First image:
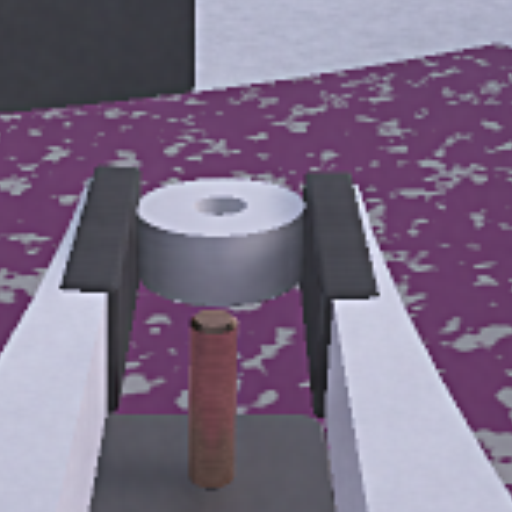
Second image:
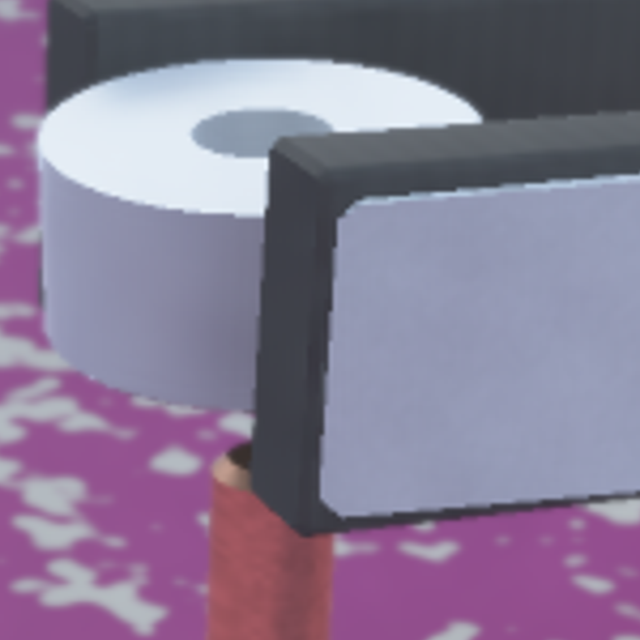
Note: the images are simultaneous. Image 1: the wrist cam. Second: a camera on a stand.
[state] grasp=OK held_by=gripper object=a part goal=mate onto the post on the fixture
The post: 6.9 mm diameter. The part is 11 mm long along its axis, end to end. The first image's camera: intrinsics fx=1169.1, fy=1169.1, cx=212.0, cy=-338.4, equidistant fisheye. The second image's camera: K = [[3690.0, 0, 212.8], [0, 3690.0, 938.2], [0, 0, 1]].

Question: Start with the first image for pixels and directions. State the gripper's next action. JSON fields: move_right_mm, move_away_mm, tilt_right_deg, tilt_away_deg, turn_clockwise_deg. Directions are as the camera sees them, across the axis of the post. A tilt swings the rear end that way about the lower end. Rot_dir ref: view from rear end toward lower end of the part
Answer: {"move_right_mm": -1.0, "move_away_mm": -0.6, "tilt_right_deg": 2, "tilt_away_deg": -3, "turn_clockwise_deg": 0}

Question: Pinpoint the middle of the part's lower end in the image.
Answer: (221, 273)

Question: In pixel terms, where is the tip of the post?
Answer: (213, 317)

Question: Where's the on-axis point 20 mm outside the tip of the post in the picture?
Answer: (215, 194)

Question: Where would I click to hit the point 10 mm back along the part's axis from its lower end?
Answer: (220, 210)

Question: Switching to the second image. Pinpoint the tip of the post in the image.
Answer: (275, 456)

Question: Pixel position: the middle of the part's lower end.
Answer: (263, 326)

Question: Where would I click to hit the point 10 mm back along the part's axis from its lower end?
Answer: (262, 145)

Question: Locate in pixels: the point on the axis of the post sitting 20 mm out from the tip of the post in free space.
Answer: (291, 92)

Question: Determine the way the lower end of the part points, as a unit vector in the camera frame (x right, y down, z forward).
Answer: [0.01, 0.85, 0.53]

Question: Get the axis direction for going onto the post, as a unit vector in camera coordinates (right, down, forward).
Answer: [-0.03, 0.87, 0.49]

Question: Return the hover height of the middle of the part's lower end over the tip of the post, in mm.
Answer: 7.1 mm

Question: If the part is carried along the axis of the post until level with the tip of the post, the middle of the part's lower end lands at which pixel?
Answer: (258, 451)

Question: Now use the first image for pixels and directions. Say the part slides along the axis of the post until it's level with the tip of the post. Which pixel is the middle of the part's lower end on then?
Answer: (220, 316)
